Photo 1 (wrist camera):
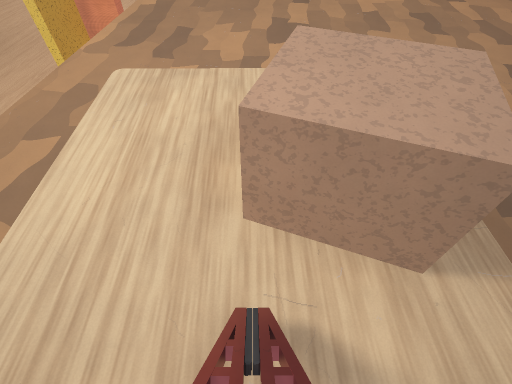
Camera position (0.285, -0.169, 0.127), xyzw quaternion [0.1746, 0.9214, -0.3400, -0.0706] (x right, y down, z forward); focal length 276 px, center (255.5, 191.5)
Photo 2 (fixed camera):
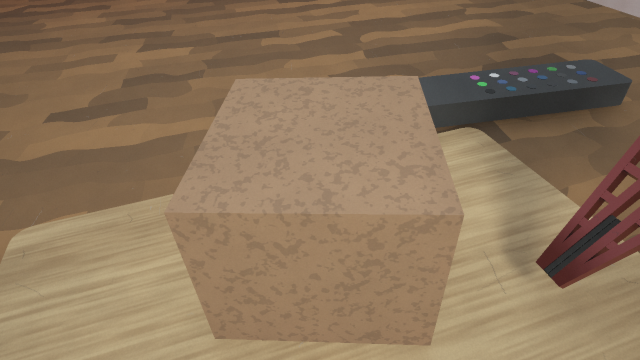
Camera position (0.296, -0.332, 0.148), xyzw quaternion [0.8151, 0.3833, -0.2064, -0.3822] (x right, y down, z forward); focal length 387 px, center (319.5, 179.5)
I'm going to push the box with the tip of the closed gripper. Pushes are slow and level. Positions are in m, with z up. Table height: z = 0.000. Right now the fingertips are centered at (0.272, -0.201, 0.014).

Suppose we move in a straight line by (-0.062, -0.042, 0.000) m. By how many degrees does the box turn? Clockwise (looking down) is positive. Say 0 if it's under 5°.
0
